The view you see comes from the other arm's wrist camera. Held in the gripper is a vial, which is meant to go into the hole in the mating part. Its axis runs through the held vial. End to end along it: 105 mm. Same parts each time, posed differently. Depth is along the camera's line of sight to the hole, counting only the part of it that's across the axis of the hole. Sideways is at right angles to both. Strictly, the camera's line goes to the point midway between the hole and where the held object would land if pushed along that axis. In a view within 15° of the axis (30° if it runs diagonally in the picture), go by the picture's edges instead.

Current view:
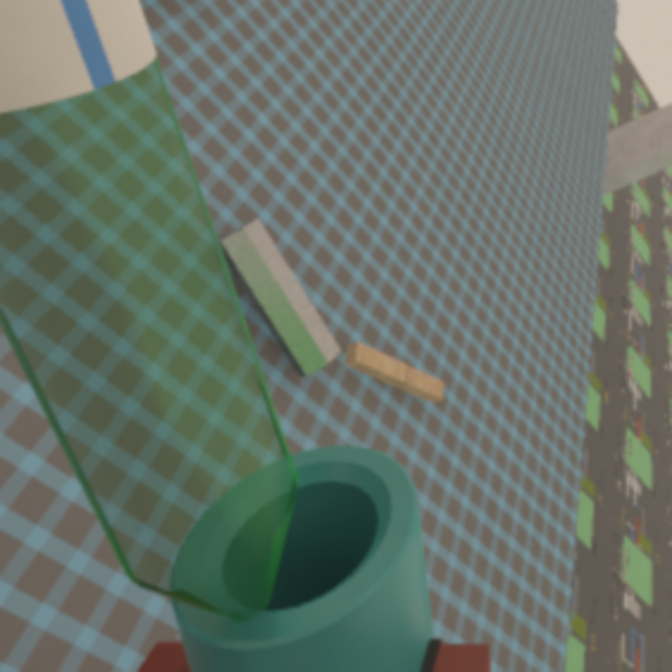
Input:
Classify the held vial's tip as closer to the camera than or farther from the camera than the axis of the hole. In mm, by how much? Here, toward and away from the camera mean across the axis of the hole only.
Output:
closer, 6 mm
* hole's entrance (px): (301, 529)
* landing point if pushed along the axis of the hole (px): (251, 605)

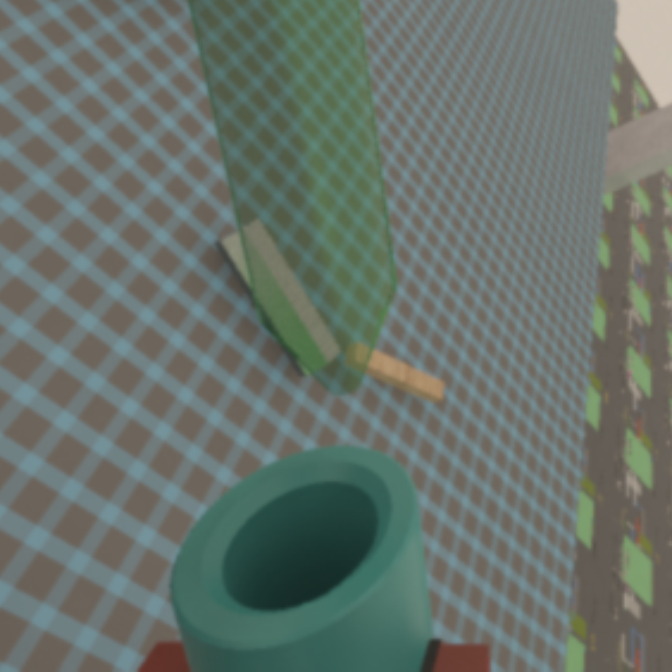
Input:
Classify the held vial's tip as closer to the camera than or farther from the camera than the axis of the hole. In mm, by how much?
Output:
farther, 7 mm
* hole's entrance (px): (301, 529)
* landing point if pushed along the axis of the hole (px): (356, 458)

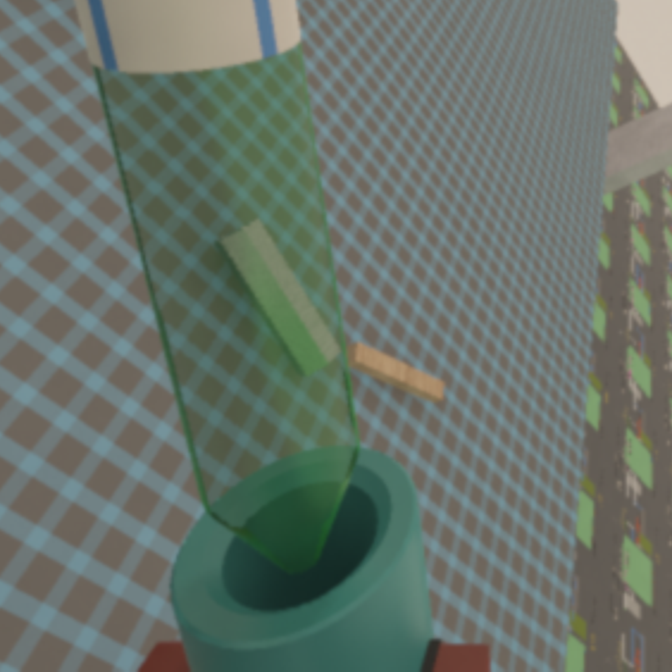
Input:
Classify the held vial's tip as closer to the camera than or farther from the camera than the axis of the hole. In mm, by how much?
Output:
closer, 3 mm
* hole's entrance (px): (301, 529)
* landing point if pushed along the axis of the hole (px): (301, 558)

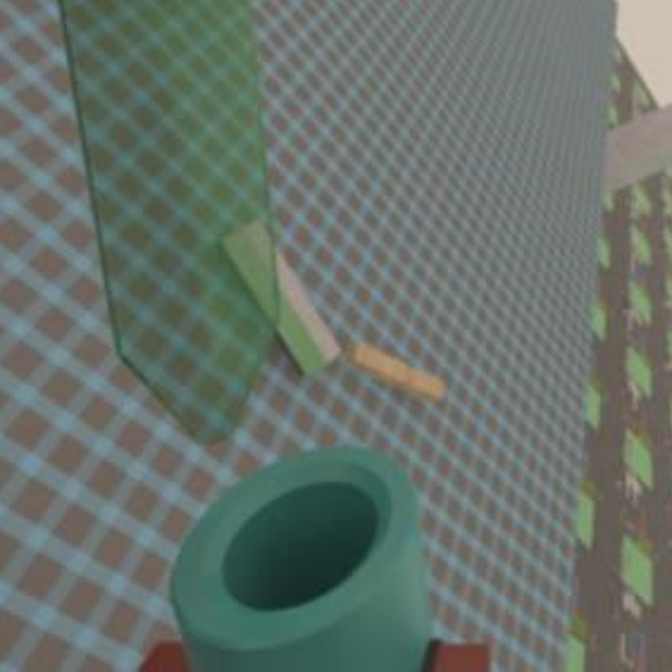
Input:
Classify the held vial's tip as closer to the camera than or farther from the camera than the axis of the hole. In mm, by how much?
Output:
farther, 5 mm
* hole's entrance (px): (301, 529)
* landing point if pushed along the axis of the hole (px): (236, 521)

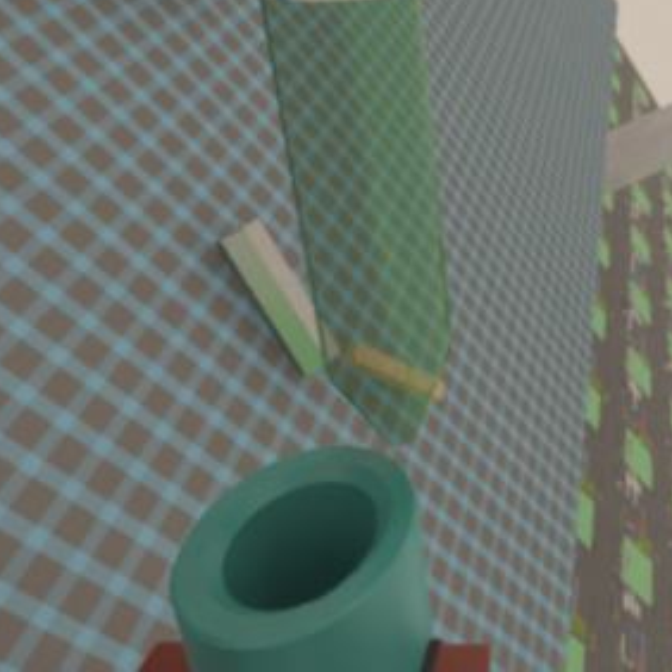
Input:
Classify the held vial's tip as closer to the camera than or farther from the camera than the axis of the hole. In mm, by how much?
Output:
farther, 6 mm
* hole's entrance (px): (301, 529)
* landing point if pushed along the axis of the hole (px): (403, 451)

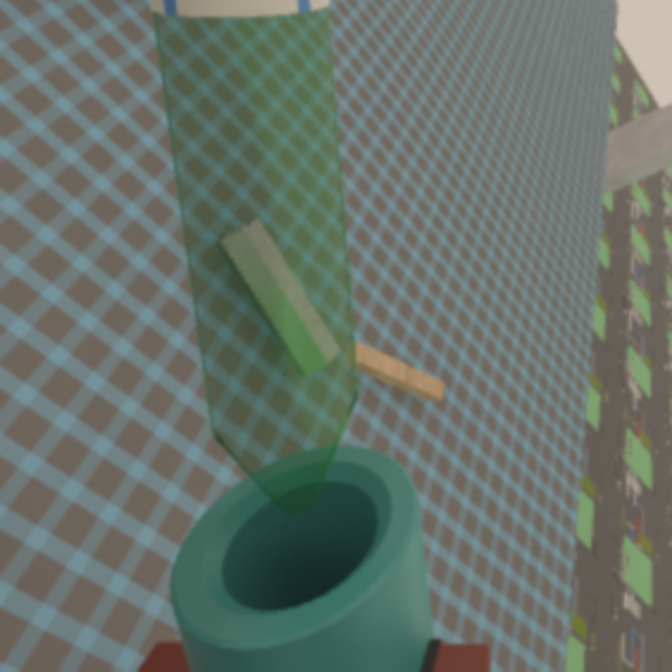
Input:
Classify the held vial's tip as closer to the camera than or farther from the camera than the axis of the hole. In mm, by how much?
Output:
farther, 2 mm
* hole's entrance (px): (301, 529)
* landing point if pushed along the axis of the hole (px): (300, 511)

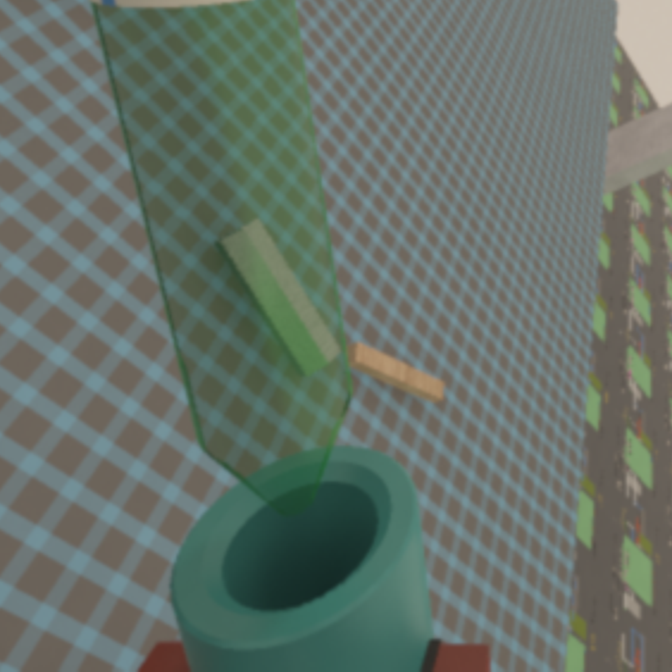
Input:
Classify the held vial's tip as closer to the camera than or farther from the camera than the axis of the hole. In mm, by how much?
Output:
0 mm
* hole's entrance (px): (301, 529)
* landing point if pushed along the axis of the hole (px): (301, 529)

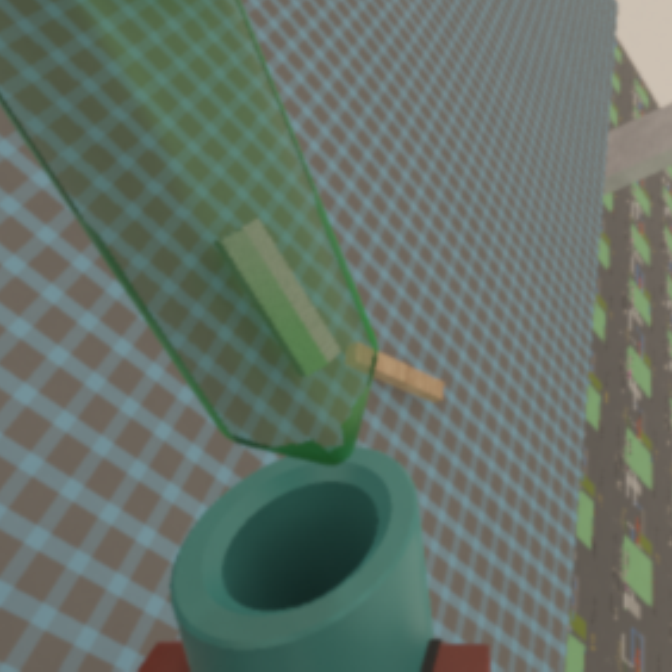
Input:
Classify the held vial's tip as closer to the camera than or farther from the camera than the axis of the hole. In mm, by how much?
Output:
closer, 4 mm
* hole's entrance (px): (301, 529)
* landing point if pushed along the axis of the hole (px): (352, 545)
